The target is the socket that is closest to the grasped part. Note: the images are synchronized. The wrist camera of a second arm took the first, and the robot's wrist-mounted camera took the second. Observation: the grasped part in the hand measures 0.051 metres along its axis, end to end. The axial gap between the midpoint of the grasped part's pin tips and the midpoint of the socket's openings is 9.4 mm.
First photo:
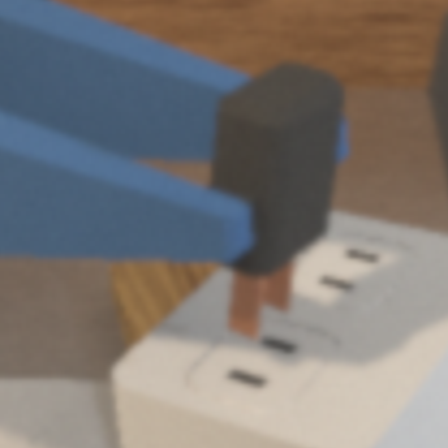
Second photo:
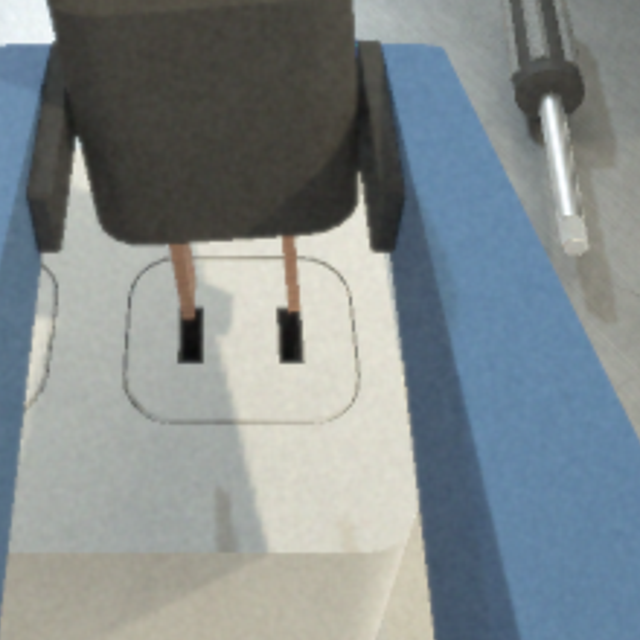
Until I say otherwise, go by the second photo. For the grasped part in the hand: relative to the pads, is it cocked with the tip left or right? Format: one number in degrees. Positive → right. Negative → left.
6
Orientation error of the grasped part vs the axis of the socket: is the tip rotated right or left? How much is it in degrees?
right, 6°
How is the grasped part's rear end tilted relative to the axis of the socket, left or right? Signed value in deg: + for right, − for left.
-6
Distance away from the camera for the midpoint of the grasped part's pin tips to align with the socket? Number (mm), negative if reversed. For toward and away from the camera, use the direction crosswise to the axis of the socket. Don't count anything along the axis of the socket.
0.2
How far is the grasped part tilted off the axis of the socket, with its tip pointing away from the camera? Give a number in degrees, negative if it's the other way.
-8
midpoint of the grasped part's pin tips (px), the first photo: (258, 320)
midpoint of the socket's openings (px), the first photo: (263, 361)
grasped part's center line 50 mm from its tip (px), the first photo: (283, 87)
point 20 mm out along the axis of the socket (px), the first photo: (255, 273)
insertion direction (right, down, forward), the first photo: [0.11, 0.94, 0.31]
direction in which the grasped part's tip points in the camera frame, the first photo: [-0.06, 0.95, 0.31]
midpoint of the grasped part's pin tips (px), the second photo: (241, 296)
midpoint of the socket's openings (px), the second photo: (240, 334)
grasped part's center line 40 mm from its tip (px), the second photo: (206, 30)
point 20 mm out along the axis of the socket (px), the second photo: (243, 243)
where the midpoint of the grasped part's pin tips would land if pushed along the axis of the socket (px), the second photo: (240, 336)
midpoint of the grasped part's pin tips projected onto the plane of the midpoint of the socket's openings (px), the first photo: (262, 361)
